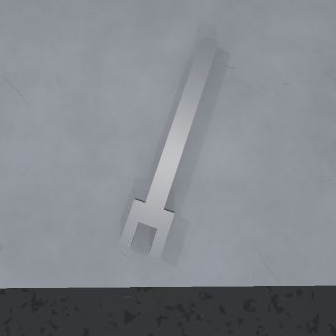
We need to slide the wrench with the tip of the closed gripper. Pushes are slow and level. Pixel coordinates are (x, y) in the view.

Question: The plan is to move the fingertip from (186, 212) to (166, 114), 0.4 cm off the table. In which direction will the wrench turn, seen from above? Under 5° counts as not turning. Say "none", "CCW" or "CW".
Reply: none
